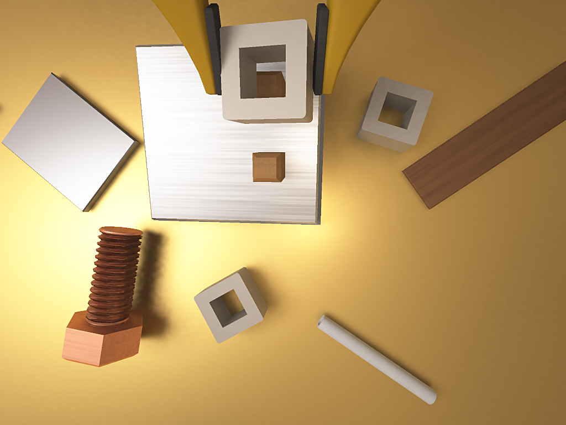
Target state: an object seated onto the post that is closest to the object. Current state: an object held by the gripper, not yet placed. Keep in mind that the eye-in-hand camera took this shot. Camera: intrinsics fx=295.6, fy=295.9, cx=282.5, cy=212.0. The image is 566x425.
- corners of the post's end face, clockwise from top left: (254, 75), (276, 75), (276, 98), (255, 98)
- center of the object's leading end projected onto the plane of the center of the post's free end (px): (277, 86)
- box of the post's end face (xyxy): [254, 75, 276, 98]
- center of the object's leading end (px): (276, 84)

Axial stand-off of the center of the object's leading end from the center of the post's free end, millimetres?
Can't tell exactly when looking along the axis: probably 0 to 10 mm. A side view would help.

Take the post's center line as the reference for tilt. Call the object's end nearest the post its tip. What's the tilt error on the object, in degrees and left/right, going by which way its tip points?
7.6° right

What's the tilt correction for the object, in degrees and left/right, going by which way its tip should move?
7.6° left
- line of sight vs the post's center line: 13.3°
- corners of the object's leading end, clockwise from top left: (239, 45), (314, 39), (312, 122), (241, 124)

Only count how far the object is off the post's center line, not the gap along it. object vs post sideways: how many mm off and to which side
4 mm, right

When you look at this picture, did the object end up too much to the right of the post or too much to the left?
right
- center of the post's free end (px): (265, 86)
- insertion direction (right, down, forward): [0.09, -0.22, 0.97]
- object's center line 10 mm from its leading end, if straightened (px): (272, 77)
